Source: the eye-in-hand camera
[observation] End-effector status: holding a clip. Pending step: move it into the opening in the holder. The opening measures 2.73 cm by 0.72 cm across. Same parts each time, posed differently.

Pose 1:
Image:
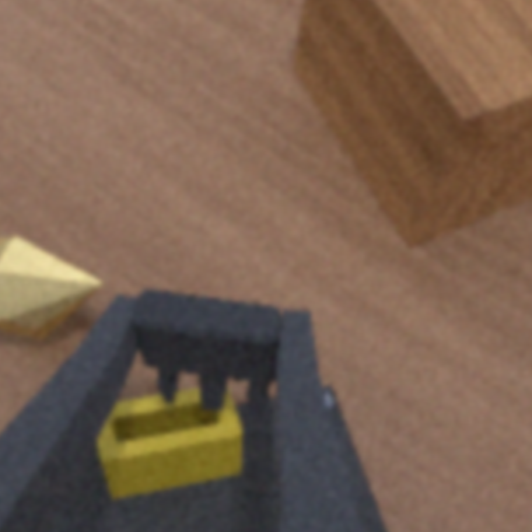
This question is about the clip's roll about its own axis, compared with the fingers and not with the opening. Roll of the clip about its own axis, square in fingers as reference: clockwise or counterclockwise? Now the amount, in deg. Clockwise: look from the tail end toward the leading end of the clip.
Clockwise, 4°
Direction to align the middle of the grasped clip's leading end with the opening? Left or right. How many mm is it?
Left, 12 mm
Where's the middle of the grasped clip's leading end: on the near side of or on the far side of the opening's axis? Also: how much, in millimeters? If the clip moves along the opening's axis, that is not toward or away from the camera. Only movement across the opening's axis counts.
Far side, 1 mm

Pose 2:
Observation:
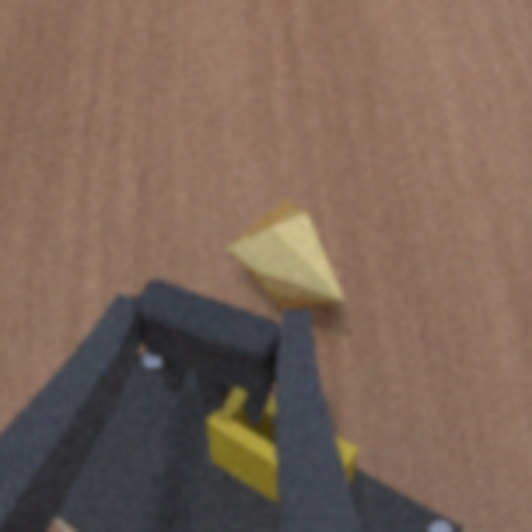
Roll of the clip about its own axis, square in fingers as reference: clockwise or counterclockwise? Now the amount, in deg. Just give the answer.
Clockwise, 18°
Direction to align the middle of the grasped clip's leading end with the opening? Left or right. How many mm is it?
Right, 16 mm
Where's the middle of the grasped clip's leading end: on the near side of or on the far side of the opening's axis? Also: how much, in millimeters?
Far side, 5 mm
